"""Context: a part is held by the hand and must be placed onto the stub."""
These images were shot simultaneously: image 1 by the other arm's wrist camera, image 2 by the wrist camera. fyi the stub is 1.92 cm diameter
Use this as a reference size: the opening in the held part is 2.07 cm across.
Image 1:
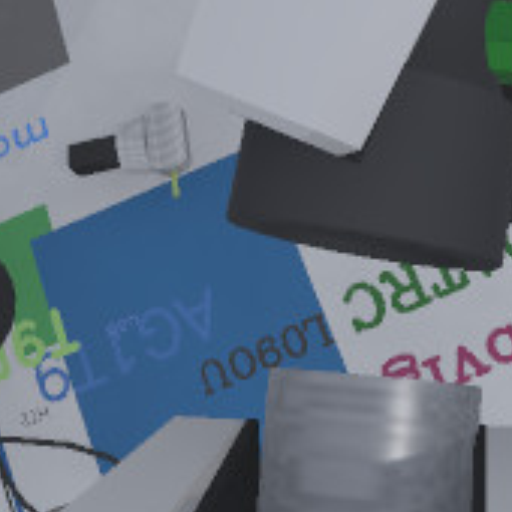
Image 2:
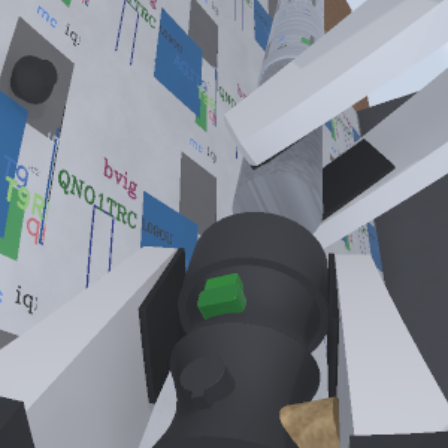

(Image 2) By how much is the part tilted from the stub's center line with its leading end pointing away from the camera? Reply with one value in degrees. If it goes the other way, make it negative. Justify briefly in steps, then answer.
If it were straight, the part would be seen about 43° from end-on
It's seen about 37° from end-on
Its back end leans 43 - 37 = 6° toward the camera, so its leading end points away from the camera
Answer: 6
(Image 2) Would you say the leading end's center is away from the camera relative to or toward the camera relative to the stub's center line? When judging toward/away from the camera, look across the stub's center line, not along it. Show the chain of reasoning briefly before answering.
Image 2: leading end at (259, 268), stub at (277, 211)
Image 1: leading end at (363, 246), stub at (375, 379)
Let g be the gap along the axis, d the offset away from image 2's camera, and s the offset to the right in image 2
s ≈ -2.2 mm
In image 2 it looks 11.7 mm out along the axis: 0.61 g + 0.8 d + 0.01 s = 11.7
In image 1 it looks 12.6 mm out along the axis: 1.0 g - 0.02 d + 0.02 s = 12.6
Solving: g = 12.7 mm, d = 4.9 mm
Answer: away
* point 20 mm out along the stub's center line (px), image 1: (394, 165)
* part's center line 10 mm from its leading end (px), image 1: (380, 146)
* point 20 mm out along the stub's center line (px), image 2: (270, 276)
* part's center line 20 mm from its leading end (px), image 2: (249, 337)
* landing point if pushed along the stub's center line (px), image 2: (265, 228)
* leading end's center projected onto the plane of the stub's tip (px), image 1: (351, 378)
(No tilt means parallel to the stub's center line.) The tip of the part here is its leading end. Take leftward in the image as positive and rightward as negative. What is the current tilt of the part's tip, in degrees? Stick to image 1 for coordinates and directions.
5°
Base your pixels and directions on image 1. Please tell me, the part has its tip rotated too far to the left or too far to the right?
Too far to the left.
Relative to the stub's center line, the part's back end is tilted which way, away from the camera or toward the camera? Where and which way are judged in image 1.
toward
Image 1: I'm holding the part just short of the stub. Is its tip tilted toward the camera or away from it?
Away from the camera.
